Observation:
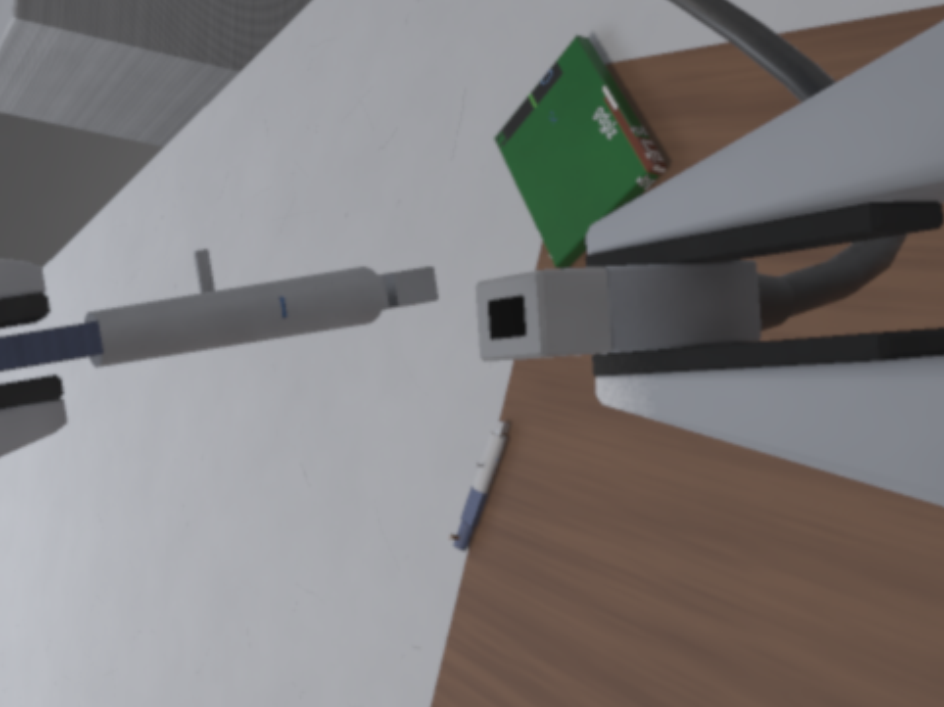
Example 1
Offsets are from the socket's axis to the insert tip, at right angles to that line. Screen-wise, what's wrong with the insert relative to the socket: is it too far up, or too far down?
It's too far up on the screen.
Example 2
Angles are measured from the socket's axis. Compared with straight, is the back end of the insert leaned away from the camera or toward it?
Away from the camera
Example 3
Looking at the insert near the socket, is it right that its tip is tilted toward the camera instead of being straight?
Yes
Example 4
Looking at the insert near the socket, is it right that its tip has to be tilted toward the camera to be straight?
No
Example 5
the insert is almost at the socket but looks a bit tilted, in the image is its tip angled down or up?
its tip is angled up.
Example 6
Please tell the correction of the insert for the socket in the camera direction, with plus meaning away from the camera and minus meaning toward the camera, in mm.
-3.7 mm
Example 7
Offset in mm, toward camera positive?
-3.7 mm
